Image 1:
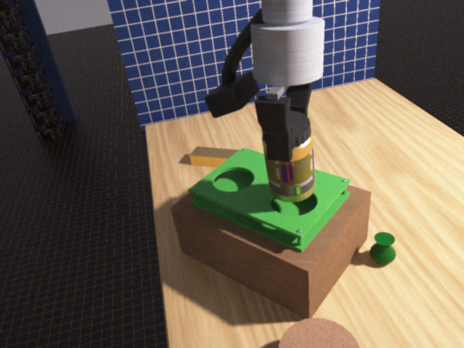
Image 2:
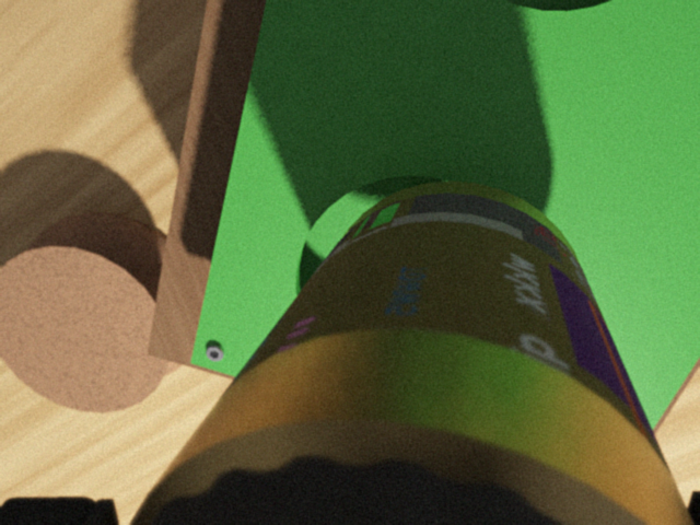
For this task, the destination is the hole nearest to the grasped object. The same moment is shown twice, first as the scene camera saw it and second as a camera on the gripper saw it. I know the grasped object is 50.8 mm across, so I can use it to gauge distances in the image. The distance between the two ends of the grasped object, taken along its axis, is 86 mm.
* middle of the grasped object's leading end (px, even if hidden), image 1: (292, 187)
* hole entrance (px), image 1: (293, 200)
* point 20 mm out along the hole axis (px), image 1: (293, 186)
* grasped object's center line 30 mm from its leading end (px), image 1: (290, 167)
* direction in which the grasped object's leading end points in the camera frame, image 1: [0.17, 0.74, 0.65]
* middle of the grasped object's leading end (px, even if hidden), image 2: (450, 303)
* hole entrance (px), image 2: (410, 290)
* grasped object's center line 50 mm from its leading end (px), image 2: (425, 483)
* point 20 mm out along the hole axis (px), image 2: (411, 334)
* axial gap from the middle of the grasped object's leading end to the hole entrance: 13 mm
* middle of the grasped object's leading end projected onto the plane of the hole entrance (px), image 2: (445, 278)
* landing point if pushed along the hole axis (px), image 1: (292, 196)
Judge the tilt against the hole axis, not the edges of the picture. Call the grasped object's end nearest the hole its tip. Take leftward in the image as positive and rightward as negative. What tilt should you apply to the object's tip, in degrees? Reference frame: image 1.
2.7°
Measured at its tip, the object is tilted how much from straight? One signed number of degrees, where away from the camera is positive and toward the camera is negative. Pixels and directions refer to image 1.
+7.5°
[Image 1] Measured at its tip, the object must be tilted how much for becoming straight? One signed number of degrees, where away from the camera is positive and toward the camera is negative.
-7.5°
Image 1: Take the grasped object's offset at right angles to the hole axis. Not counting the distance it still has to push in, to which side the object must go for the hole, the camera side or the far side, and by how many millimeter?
To the camera side, 8 mm.
